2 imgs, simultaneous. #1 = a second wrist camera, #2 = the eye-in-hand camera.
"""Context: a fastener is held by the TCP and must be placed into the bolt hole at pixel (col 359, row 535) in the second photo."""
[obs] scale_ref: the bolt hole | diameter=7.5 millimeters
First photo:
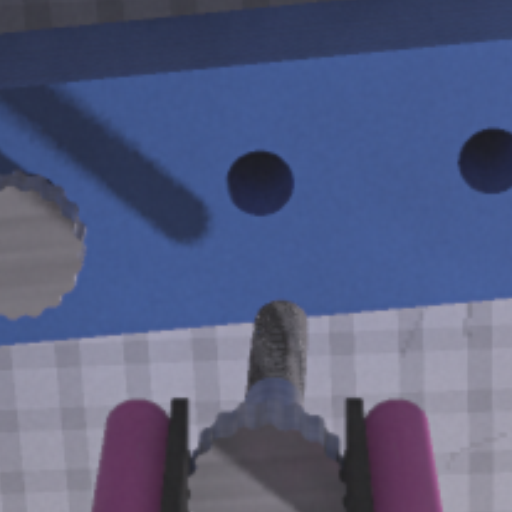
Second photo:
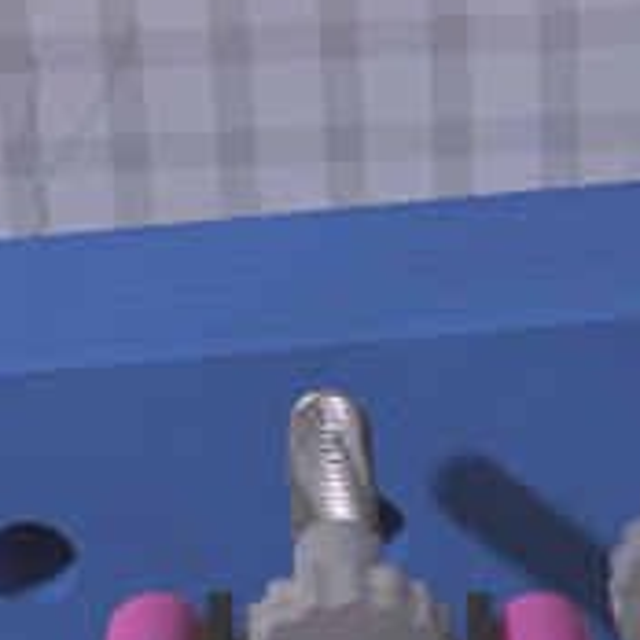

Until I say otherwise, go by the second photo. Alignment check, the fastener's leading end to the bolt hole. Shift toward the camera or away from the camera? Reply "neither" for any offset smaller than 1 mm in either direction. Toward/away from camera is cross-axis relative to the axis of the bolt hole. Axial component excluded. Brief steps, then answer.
The second photo: leading end at (328, 426), bolt hole at (359, 535)
The first photo: leading end at (281, 323), bolt hole at (259, 183)
Let g be the gap along the axis, d the offset away from the second photo's camera, and s the offset to the right in the second photo
s ≈ -2.3 mm
In the second photo it looks -7.9 mm out along the axis: 0.47 g + 0.88 d + 0.01 s = -7.9
In the first photo it looks 15.0 mm out along the axis: 0.3 g - 0.95 d + 0.01 s = 15.0
Solving: g = 8.1 mm, d = -13.3 mm
So: Away
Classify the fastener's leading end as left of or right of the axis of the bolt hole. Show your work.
Leading end at (328, 426), bolt hole at (359, 535)
Gap along the axis ≈ 8.0 mm
Pushed straight in, it lands at (329, 378)
Its miss has a component of 31.0 px left
Scale that way ≈ 13.31 px/mm
Offset = 31.0 / 13.31 = 2.3 mm
So: Left
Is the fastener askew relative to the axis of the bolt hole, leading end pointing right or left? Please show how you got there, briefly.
Leading end at (328, 426)
30 mm back along its center line: (344, 628)
If it were straight, that would be at (325, 637)
The difference has a component of 18.9 px right
At about 16.03 px/mm, that's 18.9 / 16.03 = 1.2 mm
Its tail end leans asin(1.2 / 30) = 2° that way, so its leading end points left
So: Left
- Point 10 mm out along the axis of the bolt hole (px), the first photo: (259, 212)
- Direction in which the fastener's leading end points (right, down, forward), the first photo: [0.04, -0.37, 0.93]
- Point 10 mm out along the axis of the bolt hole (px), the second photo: (360, 600)
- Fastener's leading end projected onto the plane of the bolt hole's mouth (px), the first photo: (280, 297)
